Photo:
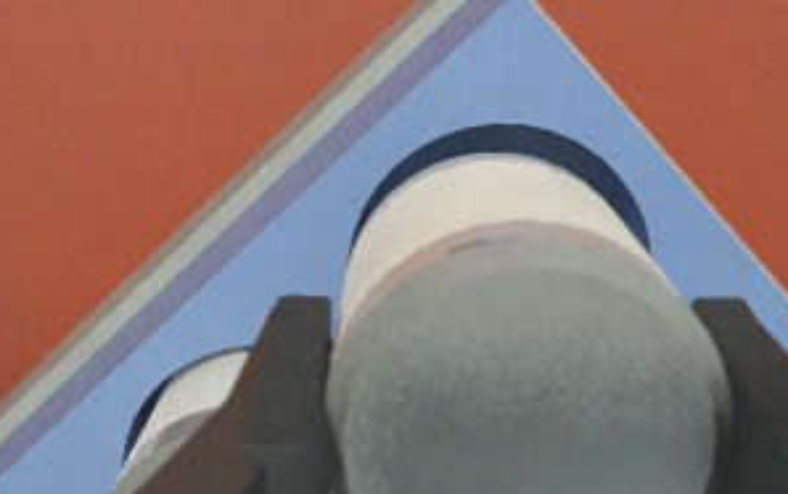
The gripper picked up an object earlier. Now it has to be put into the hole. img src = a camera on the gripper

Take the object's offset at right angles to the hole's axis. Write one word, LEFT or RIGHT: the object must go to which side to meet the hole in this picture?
RIGHT
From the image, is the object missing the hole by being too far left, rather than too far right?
Yes
